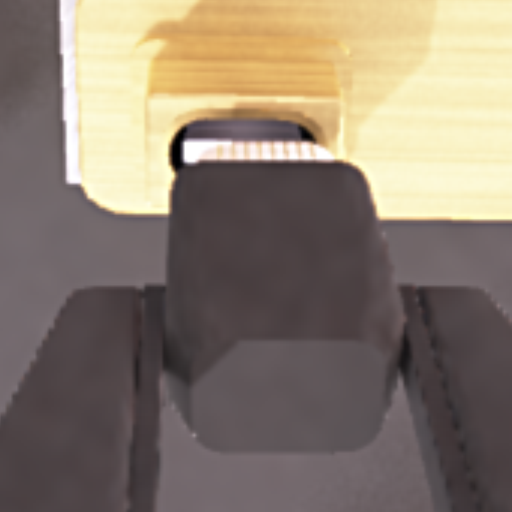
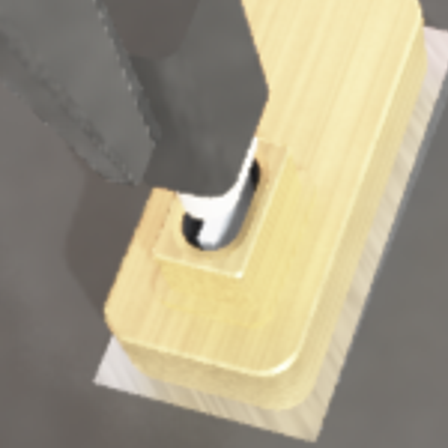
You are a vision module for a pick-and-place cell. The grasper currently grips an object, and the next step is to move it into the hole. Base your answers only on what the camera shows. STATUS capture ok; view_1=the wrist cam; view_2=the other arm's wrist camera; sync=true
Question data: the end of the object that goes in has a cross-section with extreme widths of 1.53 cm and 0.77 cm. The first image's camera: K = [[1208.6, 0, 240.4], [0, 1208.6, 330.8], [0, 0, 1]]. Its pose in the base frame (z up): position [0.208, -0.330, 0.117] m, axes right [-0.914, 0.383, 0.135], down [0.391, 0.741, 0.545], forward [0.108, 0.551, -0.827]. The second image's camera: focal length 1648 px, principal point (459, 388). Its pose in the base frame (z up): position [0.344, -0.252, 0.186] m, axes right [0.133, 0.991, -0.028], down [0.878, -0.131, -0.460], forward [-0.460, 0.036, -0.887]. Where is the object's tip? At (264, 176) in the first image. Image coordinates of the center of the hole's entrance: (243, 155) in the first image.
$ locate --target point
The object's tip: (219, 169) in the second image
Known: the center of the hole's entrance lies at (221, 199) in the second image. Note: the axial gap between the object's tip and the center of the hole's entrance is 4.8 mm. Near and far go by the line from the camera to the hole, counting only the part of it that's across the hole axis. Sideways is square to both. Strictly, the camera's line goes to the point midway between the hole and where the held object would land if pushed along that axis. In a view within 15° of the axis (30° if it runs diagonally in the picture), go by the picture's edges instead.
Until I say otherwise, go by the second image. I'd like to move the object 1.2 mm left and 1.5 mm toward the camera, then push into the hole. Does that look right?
Yes. It's already straight, so go ahead.

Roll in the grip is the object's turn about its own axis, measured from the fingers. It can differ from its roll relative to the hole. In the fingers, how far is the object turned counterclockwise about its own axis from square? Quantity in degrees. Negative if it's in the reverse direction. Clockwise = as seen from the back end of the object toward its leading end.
0

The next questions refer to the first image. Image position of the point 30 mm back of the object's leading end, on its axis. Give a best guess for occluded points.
(281, 337)

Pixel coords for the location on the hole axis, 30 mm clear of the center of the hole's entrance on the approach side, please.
(255, 305)

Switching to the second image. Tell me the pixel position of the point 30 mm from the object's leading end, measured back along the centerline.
(168, 42)

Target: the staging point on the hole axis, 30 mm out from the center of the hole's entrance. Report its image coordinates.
(172, 78)

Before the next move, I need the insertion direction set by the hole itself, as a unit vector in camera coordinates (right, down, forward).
[0.06, 0.37, 0.93]

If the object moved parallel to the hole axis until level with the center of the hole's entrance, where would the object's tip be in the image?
(226, 186)

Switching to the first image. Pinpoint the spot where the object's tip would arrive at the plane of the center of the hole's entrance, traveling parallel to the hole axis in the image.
(261, 156)
